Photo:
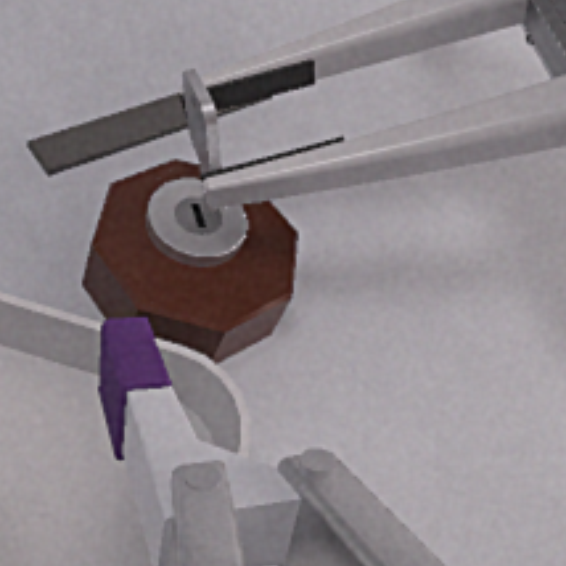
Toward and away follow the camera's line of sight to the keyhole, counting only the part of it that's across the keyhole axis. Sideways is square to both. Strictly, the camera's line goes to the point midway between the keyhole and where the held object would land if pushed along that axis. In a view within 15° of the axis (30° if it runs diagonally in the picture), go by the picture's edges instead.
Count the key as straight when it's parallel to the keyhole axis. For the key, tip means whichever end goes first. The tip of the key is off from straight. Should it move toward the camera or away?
away
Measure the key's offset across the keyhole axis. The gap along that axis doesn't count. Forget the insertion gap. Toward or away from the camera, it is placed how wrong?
Too far away from the camera
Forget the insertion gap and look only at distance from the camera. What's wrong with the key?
Too far from the camera.
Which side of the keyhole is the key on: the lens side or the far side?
the far side
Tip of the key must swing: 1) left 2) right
1
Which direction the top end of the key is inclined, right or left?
It is inclined to the left.
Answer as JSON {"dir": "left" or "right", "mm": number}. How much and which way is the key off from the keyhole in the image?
{"dir": "right", "mm": 2.9}
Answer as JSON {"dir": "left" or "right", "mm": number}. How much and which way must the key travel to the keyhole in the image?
{"dir": "left", "mm": 2.9}
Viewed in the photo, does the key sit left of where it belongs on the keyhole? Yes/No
No
